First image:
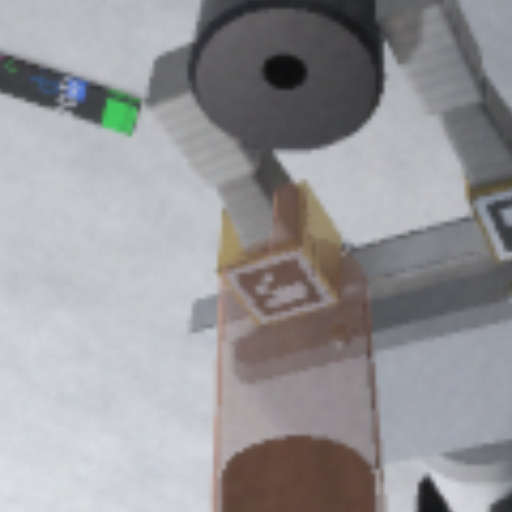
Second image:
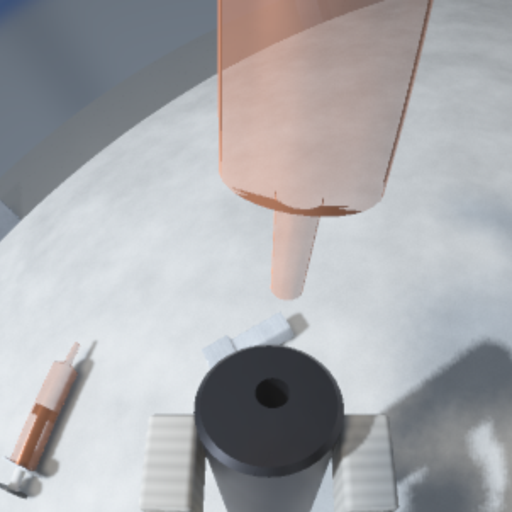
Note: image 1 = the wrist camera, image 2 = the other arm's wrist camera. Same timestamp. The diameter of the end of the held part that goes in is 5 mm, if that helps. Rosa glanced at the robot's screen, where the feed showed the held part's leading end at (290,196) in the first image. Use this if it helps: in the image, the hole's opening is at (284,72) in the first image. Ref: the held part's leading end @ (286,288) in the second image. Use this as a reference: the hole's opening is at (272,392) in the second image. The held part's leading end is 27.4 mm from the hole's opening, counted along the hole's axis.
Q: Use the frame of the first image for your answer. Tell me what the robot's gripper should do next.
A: Tilt the held part's rear end 4 degrees left and 2 degrees to the far side, pivoting on its tip. Move the held part 2.0 mm left. Then push it straight in.
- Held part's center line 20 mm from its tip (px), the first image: (293,310)
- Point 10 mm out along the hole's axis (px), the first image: (280,112)
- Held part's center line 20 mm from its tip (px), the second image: (306,143)
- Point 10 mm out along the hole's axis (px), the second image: (272,361)
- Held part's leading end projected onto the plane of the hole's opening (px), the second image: (281,398)
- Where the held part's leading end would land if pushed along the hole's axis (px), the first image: (298,73)
